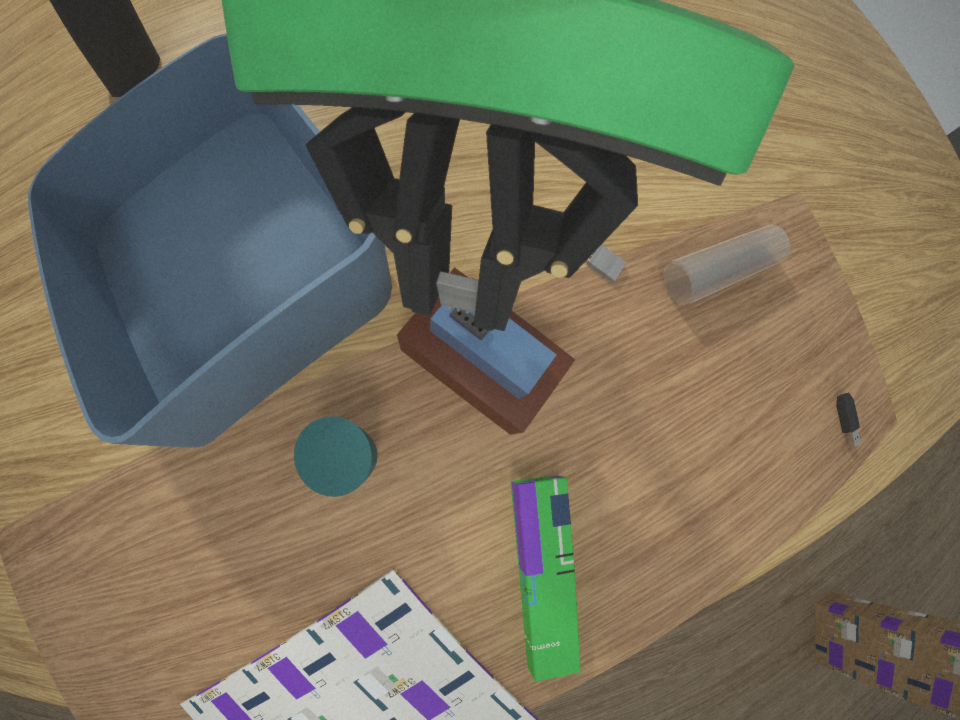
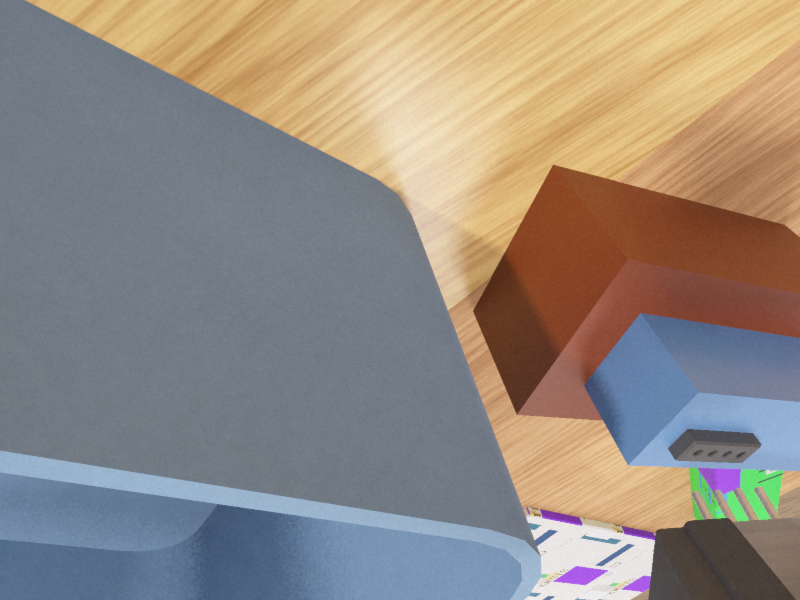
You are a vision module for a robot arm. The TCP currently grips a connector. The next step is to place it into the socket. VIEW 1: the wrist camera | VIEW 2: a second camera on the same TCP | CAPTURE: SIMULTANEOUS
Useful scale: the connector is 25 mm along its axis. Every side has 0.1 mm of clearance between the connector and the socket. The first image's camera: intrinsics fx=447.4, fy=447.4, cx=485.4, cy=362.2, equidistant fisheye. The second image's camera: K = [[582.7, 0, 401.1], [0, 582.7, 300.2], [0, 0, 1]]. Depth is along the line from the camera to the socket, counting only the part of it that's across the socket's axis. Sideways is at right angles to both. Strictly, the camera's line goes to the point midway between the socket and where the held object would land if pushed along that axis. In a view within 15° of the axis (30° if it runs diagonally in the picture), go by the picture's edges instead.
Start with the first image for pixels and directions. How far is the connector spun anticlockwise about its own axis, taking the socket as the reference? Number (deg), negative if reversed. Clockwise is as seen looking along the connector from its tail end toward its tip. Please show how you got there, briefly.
Across its tip, its midline runs from [448, 307] to [478, 314]
Matched to the socket, that would run from [451, 302] to [475, 319]
So it's rolled about 22° anticlockwise
So: 22
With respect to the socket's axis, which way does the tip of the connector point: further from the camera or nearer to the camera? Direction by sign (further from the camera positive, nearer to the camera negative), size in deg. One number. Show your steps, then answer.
Tip at [463, 310]
20 mm back along its center line: [460, 288]
If it were straight, that would be at [467, 293]
The difference has a component of 3.1 px further from the camera
At about 2.76 px/mm, that's 3.1 / 2.76 = 1.1 mm
Its tail end leans asin(1.1 / 20) = 3° that way, so its tip points nearer to the camera
So: -3
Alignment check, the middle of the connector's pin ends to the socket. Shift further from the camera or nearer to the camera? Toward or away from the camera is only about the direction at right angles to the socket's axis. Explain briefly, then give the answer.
The first image: tip at [463, 310], socket at [470, 321]
The second image: tip at [726, 491], socket at [720, 454]
Let g be the gap along the axis, d the offset away from the first image's camera, and s the offset to the right in the first image
s ≈ -3.7 mm
In the first image it looks 2.8 mm out along the axis: 0.29 g + 0.96 d + 0.03 s = 2.8
In the second image it looks 5.4 mm out along the axis: 0.92 g - 0.31 d + 0.22 s = 5.4
Solving: g = 7.1 mm, d = 0.9 mm
So: Nearer
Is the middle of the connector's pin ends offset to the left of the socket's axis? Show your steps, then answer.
Tip at [463, 310], socket at [470, 321]
Gap along the axis ≈ 7.0 mm
Pushed straight in, it lands at [461, 316]
Its miss has a component of 9.5 px to the left
Scale that way ≈ 2.53 px/mm
Offset = 9.5 / 2.53 = 3.8 mm
So: Yes
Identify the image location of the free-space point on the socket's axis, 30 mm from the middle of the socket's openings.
[478, 296]
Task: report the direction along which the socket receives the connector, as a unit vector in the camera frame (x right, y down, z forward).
[-0.13, 0.19, 0.97]
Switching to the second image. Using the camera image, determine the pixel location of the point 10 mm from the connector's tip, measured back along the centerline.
[758, 548]
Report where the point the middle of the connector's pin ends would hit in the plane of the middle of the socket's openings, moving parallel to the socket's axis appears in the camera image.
[702, 455]
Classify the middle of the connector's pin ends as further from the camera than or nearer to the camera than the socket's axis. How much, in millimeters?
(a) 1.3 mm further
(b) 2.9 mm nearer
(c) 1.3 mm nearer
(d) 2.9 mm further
b
